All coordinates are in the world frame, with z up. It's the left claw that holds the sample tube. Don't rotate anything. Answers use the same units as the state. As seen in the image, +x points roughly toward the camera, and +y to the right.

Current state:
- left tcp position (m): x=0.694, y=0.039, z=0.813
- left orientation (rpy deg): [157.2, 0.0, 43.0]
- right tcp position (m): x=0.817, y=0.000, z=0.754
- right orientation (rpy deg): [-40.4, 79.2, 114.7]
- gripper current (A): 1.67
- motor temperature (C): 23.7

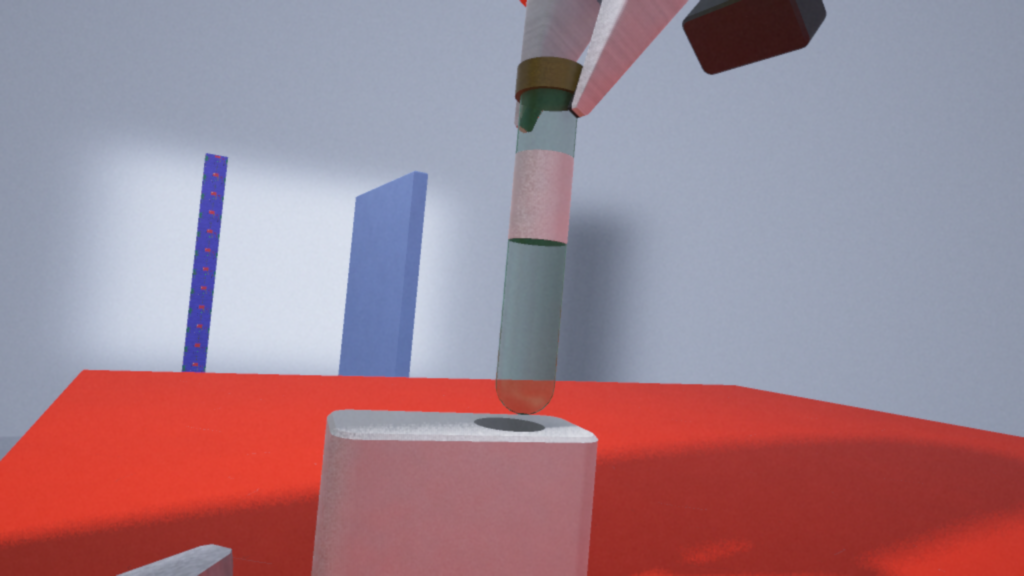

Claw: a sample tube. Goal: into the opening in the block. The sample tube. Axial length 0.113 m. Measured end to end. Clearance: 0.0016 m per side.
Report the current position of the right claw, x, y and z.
x=0.817, y=0.000, z=0.754
